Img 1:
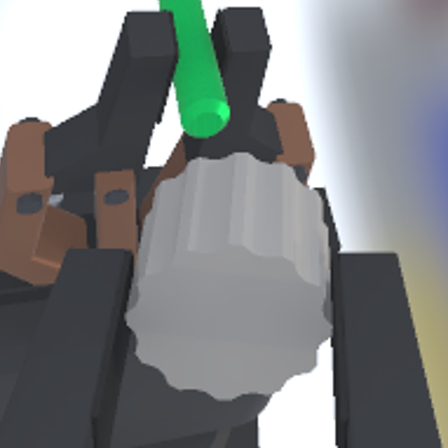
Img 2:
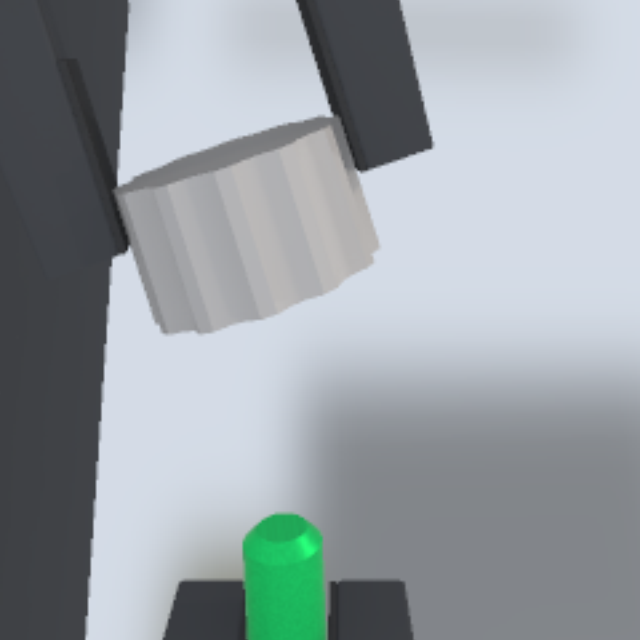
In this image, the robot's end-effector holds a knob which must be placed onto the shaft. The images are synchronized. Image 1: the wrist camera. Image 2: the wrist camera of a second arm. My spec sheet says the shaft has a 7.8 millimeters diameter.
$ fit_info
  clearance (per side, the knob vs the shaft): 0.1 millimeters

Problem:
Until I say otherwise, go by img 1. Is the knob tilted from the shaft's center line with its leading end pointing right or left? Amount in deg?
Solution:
right, 14°
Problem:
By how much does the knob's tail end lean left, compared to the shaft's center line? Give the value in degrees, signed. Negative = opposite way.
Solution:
14
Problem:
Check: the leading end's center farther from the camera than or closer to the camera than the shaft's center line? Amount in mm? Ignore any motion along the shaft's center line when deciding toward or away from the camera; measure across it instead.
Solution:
closer, 4.9 mm
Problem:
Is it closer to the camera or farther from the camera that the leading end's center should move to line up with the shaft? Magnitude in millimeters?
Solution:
farther, 4.9 mm
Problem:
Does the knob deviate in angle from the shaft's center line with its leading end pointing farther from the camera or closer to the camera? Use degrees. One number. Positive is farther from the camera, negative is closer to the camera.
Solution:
7
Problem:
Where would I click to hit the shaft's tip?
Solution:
[206, 124]
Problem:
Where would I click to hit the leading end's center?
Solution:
[236, 226]
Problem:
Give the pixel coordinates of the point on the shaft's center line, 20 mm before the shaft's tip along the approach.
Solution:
[231, 235]
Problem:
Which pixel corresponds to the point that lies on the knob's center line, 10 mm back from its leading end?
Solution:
[231, 294]
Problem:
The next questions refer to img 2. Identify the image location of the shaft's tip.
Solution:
[281, 527]
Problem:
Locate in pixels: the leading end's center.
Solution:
[269, 283]
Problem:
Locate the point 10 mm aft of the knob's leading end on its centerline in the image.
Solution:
[239, 189]
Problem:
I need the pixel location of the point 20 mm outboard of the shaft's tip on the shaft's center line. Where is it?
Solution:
[272, 328]
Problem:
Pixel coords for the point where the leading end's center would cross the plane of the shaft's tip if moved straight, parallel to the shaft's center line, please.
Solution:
[279, 499]
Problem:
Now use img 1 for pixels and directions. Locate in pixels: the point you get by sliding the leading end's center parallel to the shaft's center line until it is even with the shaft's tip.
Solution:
[207, 99]
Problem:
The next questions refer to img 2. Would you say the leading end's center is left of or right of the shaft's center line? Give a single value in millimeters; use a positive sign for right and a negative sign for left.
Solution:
-0.2
